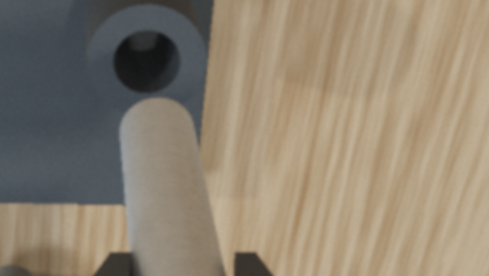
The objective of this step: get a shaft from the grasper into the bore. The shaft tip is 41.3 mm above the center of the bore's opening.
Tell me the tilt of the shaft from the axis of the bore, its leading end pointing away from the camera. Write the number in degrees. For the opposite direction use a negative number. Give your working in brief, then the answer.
If it were straight, the shaft would be seen about 27° from end-on
It's seen about 27° from end-on
Its back end leans 27 - 27 = 0°
Answer: 0
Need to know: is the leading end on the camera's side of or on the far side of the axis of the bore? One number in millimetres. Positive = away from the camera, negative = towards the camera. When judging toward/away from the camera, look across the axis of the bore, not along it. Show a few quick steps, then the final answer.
Leading end at (157, 131), bore at (147, 62)
Gap along the axis ≈ 41.3 mm
Pushed straight in, it lands at (145, 61)
Its miss has a component of 1.1 px towards the camera
Scale that way ≈ 3.48 px/mm
Offset = 1.1 / 3.48 = 0.3 mm
Answer: -0.3
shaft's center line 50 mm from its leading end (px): (174, 250)
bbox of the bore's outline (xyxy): [113, 30, 180, 93]
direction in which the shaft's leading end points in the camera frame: [-0.09, -0.56, 0.83]
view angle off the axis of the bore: 23 degrees
